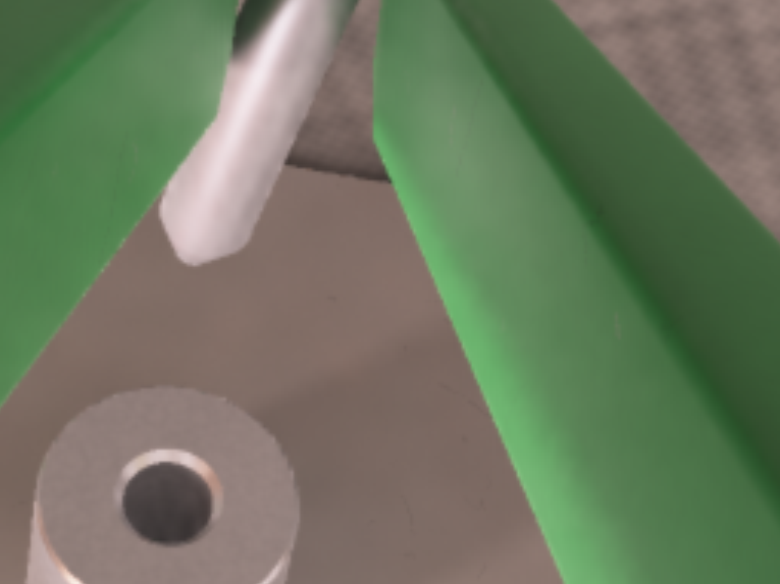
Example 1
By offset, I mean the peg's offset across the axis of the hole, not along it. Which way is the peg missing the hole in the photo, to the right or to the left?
It's missing it to the left.

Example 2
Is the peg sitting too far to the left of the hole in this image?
Yes

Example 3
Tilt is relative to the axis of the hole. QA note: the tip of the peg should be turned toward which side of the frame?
Right

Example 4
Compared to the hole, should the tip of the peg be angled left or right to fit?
Right.

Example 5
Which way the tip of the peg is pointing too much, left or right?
It points too much to the left.
